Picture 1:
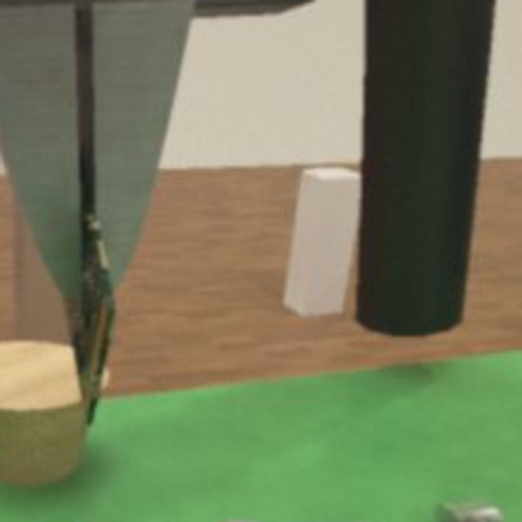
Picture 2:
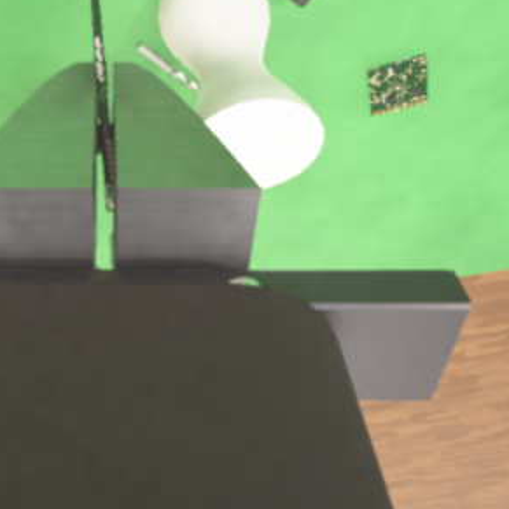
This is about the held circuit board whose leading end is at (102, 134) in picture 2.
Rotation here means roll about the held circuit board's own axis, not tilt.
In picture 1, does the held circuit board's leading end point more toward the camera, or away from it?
Toward
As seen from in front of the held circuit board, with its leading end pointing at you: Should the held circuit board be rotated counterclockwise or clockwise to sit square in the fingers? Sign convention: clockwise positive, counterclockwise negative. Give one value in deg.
-5
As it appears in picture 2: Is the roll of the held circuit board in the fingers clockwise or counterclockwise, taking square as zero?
Counterclockwise
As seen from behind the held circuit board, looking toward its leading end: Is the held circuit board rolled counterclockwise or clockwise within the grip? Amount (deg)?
Counterclockwise, 5°
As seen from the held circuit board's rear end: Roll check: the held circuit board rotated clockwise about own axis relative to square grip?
No
